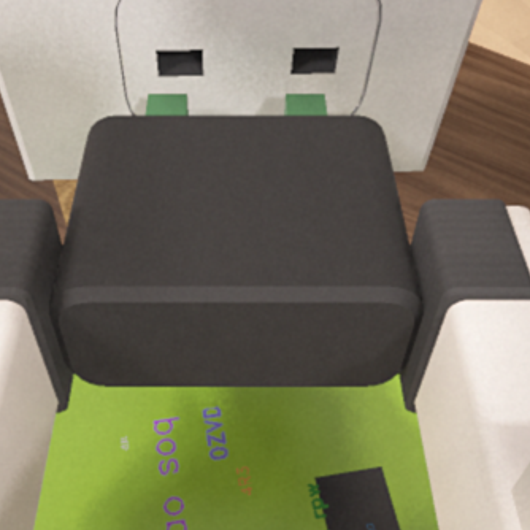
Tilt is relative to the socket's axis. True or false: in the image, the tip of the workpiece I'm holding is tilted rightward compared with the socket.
True
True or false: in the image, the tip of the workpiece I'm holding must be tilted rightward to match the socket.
False
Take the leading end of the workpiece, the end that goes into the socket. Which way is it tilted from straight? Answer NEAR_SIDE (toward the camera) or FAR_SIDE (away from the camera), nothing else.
FAR_SIDE
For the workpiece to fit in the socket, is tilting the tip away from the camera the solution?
No
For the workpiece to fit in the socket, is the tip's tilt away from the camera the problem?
Yes
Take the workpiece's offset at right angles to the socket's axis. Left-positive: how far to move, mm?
-2.3 mm
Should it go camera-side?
Yes.
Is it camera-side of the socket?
No.
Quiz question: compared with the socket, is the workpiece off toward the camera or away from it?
Away from it
